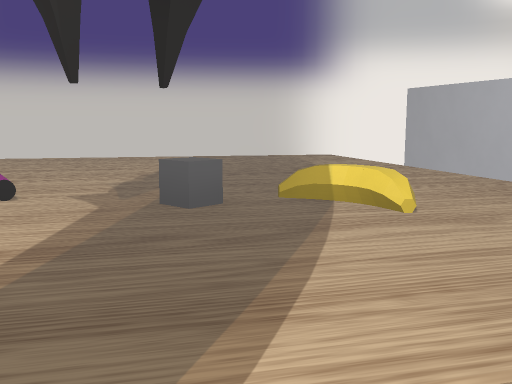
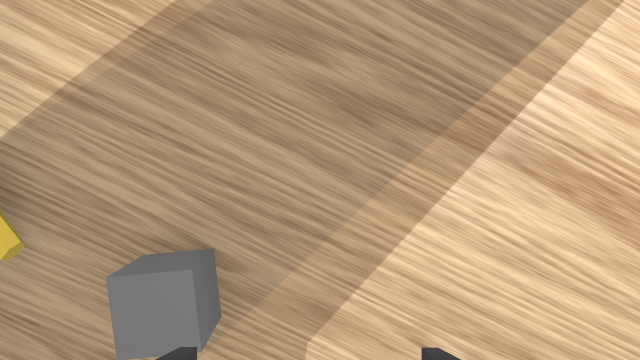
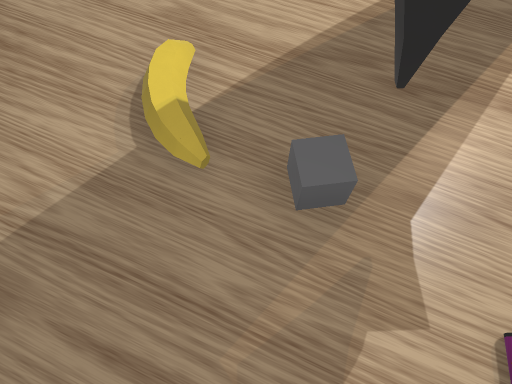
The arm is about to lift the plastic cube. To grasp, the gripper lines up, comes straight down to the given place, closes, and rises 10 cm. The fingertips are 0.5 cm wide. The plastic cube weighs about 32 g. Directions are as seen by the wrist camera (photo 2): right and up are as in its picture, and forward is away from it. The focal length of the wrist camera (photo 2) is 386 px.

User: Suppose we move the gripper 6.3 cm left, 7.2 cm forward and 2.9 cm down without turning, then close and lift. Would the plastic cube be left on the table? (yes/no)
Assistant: yes
